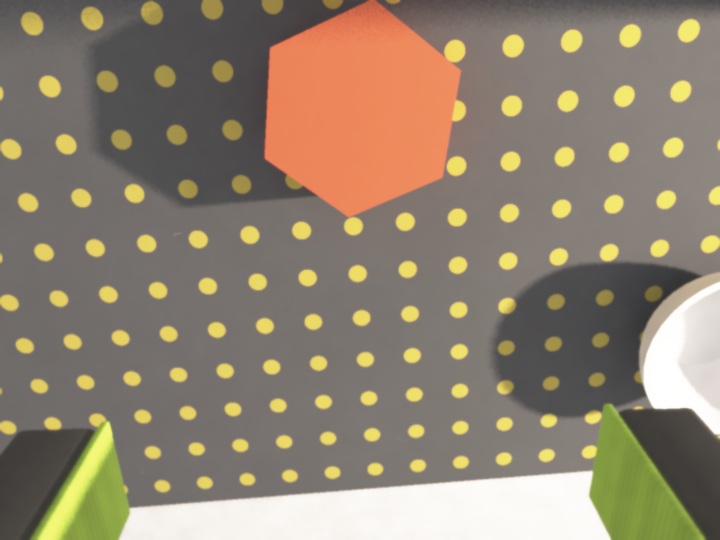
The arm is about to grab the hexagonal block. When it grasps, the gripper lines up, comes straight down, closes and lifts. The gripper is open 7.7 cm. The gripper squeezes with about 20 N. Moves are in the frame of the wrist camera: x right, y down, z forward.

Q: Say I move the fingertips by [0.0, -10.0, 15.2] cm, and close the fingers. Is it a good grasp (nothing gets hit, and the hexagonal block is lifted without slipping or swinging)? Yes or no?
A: Yes

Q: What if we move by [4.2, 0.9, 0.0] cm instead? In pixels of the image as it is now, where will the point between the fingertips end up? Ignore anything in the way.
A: [615, 518]

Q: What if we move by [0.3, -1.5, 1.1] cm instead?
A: [377, 359]

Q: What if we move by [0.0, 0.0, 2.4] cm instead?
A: [359, 419]

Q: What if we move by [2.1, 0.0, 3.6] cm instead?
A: [453, 407]
